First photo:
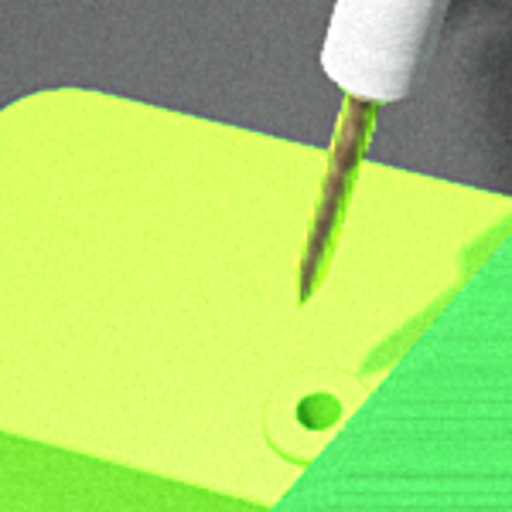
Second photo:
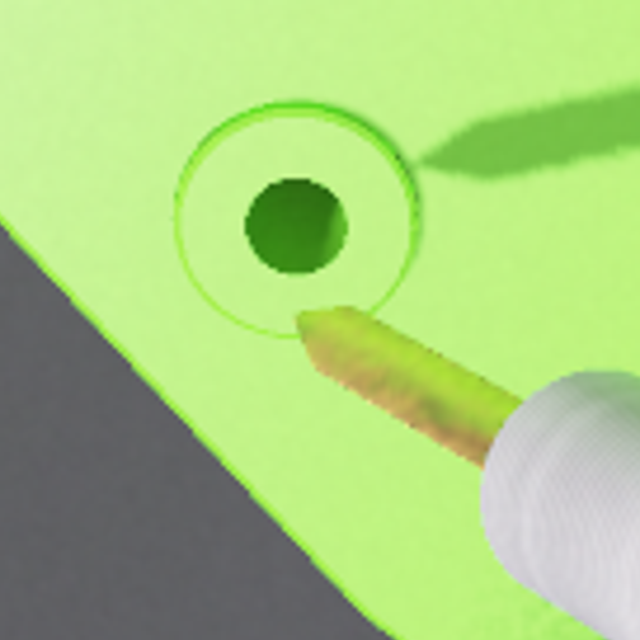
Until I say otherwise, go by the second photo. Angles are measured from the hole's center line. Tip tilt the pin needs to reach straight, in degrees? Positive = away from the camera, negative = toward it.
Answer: -2.3°
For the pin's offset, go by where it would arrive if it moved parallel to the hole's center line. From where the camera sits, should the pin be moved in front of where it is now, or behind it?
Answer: behind
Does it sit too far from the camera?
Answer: No.
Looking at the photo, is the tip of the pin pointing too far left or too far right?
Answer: It's pointing too far left.
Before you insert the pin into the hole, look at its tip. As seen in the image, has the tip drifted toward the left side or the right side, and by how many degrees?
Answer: The left side, 21.7 degrees
